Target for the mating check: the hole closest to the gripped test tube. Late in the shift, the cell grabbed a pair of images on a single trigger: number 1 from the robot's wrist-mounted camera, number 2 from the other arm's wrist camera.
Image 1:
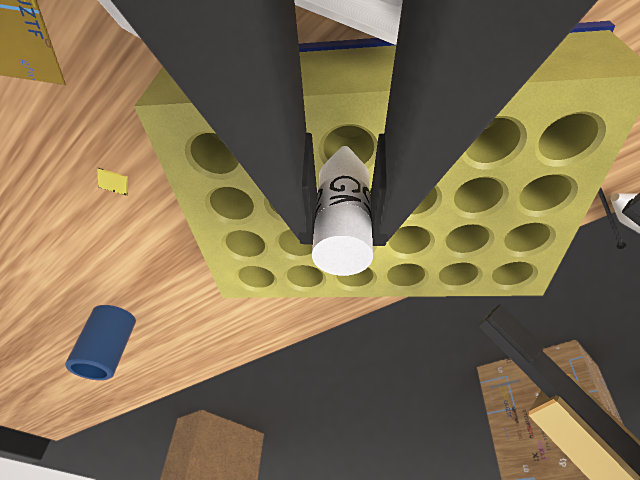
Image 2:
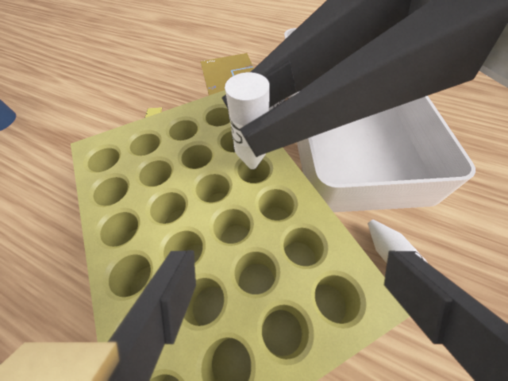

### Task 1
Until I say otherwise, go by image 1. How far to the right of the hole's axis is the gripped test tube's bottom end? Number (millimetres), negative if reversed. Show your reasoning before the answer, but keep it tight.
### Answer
Leading end at (344, 150), hole at (348, 150)
Gap along the axis ≈ 0.2 mm
Pushed straight in, it lands at (344, 150)
Its miss has a component of 3.9 px to the left
Scale that way ≈ 2.3 px/mm
Offset = 3.9 / 2.3 = 1.7 mm
=> -1.7
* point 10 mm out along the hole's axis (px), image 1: (348, 164)
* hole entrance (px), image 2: (253, 168)
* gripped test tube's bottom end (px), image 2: (252, 166)
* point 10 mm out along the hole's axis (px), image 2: (253, 158)
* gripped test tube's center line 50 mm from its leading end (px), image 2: (248, 104)
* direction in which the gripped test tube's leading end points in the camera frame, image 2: [0.04, 0.53, 0.85]
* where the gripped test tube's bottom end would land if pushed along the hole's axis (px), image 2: (252, 166)
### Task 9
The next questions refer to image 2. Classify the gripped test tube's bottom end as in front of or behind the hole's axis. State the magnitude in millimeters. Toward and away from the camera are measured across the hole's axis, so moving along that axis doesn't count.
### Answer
behind, 1.6 mm
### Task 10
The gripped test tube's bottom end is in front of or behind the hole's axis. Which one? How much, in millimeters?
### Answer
behind, 1.6 mm
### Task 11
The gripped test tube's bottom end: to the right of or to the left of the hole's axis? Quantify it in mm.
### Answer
left, 0.6 mm
